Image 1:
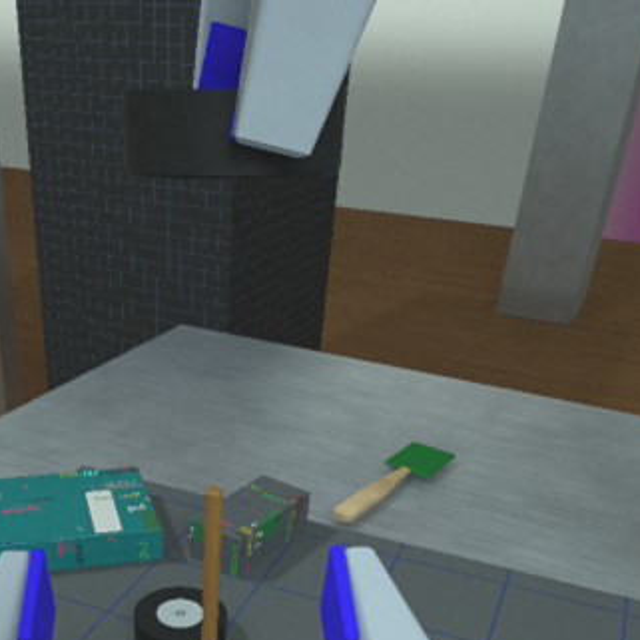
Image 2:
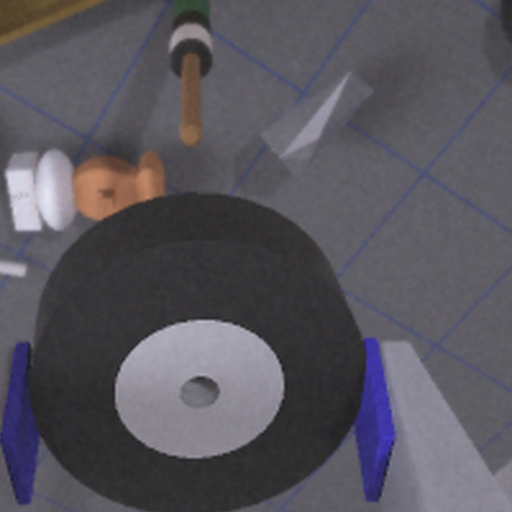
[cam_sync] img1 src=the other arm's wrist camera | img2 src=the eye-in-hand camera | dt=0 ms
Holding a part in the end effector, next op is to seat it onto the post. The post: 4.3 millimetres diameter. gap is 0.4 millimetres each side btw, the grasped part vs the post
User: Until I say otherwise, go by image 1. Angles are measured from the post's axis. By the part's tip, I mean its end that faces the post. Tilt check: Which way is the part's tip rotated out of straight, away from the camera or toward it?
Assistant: The tip is rotated 4° toward the camera.
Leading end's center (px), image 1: [231, 170]
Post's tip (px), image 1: [214, 488]
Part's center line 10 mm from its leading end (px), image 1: [232, 113]
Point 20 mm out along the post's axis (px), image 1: [217, 412]
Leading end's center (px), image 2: [191, 333]
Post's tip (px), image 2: [191, 137]
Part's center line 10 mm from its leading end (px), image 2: [197, 374]
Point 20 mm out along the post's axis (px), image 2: [191, 177]
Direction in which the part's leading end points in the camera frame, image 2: [-0.08, -0.58, 0.81]
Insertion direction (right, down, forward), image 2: [0.00, -0.59, 0.81]
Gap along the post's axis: 71.4 mm
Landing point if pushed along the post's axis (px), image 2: [191, 142]
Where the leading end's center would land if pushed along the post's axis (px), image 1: [219, 488]
